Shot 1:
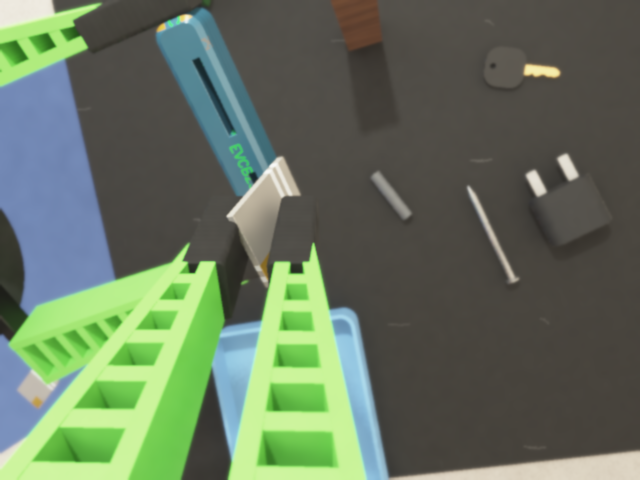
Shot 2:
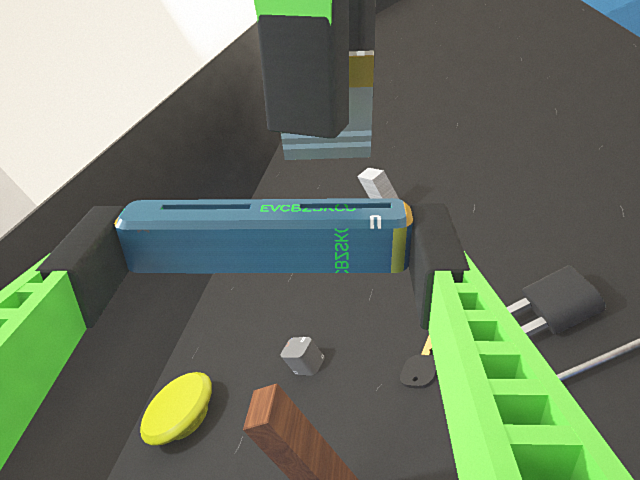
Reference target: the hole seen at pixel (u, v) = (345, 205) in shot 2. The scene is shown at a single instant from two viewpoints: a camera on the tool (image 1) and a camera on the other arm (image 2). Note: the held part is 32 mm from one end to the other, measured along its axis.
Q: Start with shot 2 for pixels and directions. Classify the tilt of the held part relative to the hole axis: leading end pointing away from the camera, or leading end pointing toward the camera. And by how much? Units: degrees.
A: Away, 19°

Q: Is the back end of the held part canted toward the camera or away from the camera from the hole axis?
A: Toward

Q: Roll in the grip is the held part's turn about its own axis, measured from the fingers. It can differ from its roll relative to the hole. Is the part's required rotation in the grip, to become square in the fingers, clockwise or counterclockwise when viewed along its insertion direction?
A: Clockwise

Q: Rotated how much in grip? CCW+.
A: +21°

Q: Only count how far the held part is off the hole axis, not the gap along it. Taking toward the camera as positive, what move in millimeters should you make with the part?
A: 13 mm

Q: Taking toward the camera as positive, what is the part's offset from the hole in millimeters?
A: -13 mm

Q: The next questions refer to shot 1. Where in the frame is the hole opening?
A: (266, 204)

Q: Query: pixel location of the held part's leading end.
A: (295, 191)

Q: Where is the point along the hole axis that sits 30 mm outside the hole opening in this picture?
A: (253, 254)

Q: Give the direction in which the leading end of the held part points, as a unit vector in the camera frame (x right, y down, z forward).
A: [0.35, -0.59, 0.73]

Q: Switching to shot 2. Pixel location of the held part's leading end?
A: (327, 156)

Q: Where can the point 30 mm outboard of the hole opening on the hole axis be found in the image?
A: (345, 94)

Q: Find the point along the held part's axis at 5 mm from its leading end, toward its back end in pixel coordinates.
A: (326, 143)

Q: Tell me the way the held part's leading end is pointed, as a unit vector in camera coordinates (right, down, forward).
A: [0.05, 0.60, 0.80]

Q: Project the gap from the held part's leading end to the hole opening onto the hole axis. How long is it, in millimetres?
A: 8 mm

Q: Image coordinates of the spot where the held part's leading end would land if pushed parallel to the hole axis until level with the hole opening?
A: (328, 182)

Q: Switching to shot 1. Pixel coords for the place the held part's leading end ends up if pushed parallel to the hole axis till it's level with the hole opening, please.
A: (297, 179)
